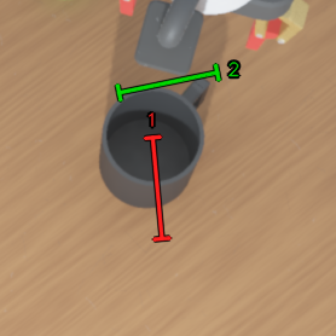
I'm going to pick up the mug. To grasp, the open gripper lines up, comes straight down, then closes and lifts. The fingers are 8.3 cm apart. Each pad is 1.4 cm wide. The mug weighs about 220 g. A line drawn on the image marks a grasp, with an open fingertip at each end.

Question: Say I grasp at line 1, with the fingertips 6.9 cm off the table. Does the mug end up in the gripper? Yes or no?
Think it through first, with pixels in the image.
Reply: Open fingertips: (152, 137) and (161, 238)
Way in: clear.
The fingers overlap it by 1.9 cm from their tips.
Width at the pads: 0.3 cm
Once gripped, the pads press on it head-on.
Weight: about 220 g
Center of mass: (153, 146), 4.3 cm horizontally from the middle of where it's gripped
The pads can hold that.
Answer: Yes
